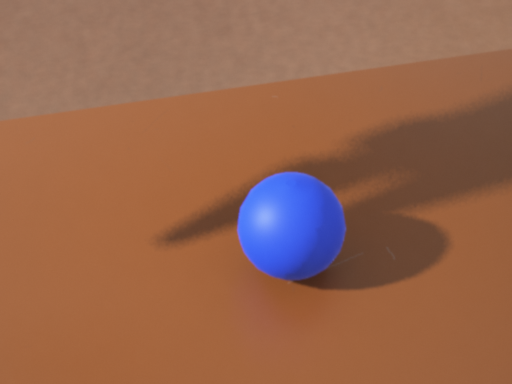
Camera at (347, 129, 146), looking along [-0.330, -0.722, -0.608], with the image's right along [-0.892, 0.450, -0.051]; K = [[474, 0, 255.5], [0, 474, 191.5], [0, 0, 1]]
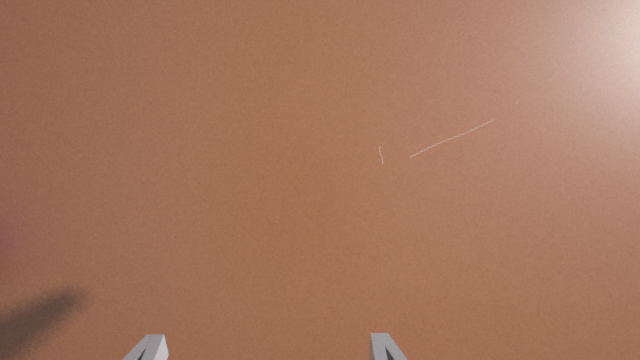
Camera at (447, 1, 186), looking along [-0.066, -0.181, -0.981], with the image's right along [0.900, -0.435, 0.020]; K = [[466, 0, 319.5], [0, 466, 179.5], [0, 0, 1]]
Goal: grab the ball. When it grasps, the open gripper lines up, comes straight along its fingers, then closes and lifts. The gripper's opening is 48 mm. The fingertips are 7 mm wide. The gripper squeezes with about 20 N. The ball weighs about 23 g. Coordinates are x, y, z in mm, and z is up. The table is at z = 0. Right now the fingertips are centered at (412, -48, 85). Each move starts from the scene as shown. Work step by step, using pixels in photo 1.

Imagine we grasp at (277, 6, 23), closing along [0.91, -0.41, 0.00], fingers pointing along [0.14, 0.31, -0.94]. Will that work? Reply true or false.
Open fingertips: (230, 224) and (351, 216)
Their height above the table: 23 mm
Way in: clear.
The fingers overlap it by 19 mm from their tips.
Width at the pads: 41 mm
Once gripped, the pads press on it about 10° from head-on.
Weight: about 23 g
Center of mass: (291, 226)
The pads can hold that.
Answer: true

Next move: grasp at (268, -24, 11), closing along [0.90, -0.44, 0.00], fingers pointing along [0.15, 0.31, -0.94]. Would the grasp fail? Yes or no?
Open fingertips: (222, 199) and (326, 194)
Their height above the table: 11 mm
Way in: clear.
Between the pads: nothing. They close 8 mm to the side of it.
Answer: Yes

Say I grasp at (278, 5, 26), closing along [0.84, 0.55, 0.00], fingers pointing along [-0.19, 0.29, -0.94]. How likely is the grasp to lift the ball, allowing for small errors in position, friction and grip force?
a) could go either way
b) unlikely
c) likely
Open fingertips: (255, 252) and (312, 180)
Their height above the table: 26 mm
Way in: clear.
The fingers overlap it by 15 mm from their tips.
Width at the pads: 39 mm
Once gripped, the pads press on it about 10° from head-on.
Weight: about 23 g
Center of mass: (291, 226)
The pads can hold that.
Answer: c

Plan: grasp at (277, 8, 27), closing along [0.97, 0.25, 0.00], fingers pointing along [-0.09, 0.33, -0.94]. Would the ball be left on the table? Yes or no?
Open fingertips: (245, 245) and (333, 188)
Their height above the table: 27 mm
Way in: clear.
The fingers overlap it by 16 mm from their tips.
Width at the pads: 39 mm
Once gripped, the pads press on it about 10° from head-on.
Weight: about 23 g
Center of mass: (291, 226)
The pads can hold that.
Answer: No
